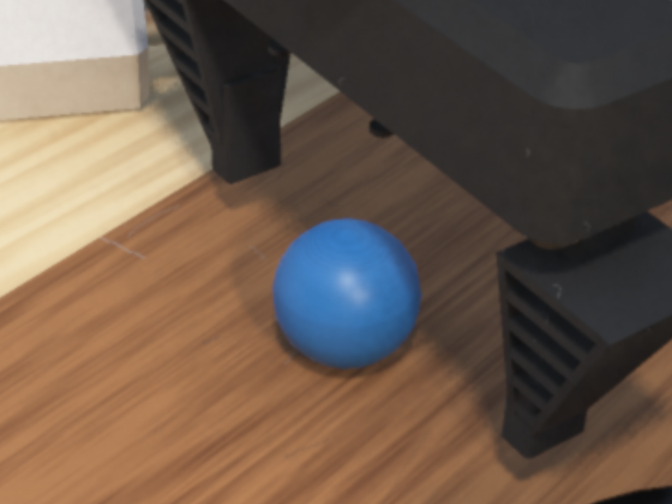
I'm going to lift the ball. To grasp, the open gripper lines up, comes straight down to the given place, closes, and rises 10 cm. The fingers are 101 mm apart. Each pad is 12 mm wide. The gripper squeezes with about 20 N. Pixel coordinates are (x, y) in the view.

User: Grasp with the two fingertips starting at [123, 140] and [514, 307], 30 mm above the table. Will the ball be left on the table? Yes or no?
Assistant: Yes
